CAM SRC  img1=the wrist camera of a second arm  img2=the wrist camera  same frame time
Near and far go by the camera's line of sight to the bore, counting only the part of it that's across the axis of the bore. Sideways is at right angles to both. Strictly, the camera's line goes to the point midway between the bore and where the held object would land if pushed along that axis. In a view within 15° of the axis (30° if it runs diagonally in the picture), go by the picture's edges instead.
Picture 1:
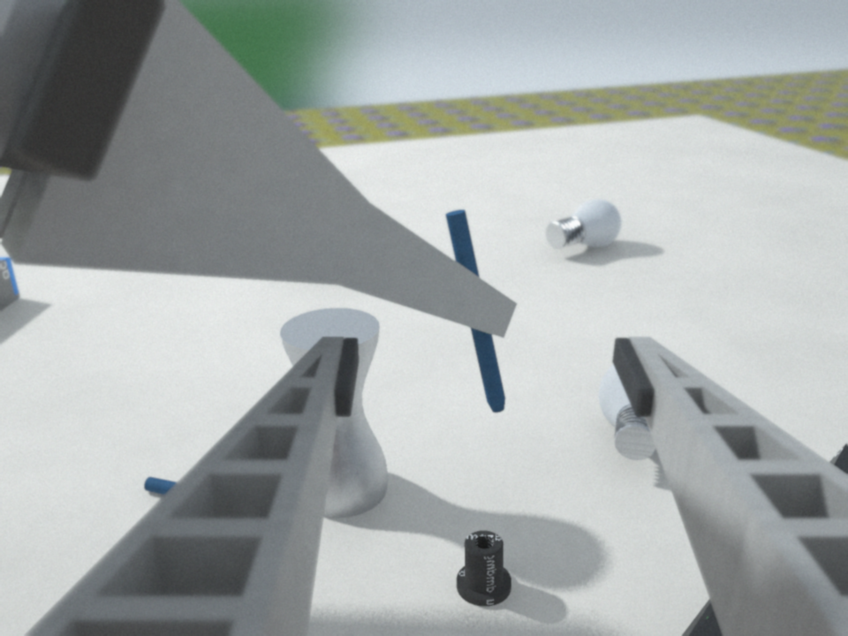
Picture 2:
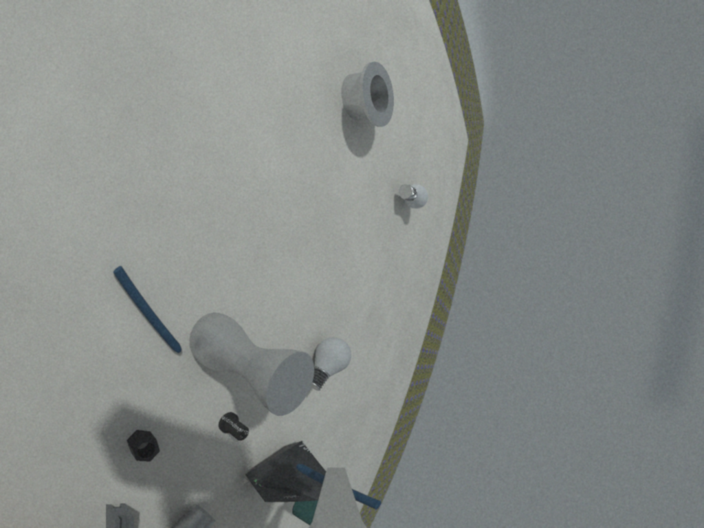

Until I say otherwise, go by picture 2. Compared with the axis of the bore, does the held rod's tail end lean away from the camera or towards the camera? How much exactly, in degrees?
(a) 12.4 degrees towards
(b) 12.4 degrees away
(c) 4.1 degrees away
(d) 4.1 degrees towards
a
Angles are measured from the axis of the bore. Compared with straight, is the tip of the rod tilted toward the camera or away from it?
The tip is tilted 12.4° away from the camera.
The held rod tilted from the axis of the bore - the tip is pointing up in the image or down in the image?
Down
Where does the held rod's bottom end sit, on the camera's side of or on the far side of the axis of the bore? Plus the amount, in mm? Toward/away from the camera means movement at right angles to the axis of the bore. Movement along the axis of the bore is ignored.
Far side, 2.4 mm
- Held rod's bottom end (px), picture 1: [498, 409]
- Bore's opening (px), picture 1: [484, 542]
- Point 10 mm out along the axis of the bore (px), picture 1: [484, 507]
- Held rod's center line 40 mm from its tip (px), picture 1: [459, 232]
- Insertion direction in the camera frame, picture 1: [0.03, 0.91, 0.42]
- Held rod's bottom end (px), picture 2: [298, 466]
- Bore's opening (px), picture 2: [243, 434]
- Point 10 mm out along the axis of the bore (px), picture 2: [256, 443]
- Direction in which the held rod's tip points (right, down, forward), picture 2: [-0.80, 0.02, 0.60]
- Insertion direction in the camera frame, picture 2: [-0.85, -0.17, 0.50]
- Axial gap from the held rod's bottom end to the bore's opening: 34.6 mm
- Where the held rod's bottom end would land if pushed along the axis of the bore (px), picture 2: [248, 432]
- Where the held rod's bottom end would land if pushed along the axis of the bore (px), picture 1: [496, 537]
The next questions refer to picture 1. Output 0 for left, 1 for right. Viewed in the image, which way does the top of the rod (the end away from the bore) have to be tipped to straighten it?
1
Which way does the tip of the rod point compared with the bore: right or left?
Right
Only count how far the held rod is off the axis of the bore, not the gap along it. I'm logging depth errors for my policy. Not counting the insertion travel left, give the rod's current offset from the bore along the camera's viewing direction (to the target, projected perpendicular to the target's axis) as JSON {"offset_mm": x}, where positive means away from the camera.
{"offset_mm": 1.9}
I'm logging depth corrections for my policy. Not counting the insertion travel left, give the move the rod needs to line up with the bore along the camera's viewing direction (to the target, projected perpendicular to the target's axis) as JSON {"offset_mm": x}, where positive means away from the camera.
{"offset_mm": -1.9}
